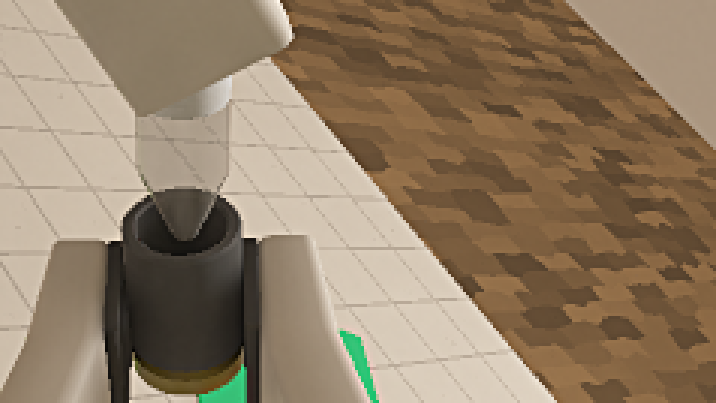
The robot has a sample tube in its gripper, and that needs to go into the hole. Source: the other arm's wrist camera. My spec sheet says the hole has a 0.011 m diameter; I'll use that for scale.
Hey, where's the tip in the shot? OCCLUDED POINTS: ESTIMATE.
[185, 233]

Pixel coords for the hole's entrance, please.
[181, 223]

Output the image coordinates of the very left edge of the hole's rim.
[135, 225]

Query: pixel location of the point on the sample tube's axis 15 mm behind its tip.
[182, 124]

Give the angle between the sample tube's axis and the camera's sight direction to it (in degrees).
53°

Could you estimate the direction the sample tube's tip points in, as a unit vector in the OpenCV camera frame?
[-0.01, 0.76, 0.65]

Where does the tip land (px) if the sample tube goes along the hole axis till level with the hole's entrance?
[185, 246]

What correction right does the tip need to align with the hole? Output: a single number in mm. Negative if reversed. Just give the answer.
-0.4

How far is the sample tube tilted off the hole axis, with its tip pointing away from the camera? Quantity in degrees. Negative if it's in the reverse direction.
-2

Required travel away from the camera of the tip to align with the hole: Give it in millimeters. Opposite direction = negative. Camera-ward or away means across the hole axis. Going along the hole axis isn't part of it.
+4.3

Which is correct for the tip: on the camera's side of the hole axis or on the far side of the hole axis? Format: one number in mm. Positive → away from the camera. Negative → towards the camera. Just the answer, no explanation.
-4.3
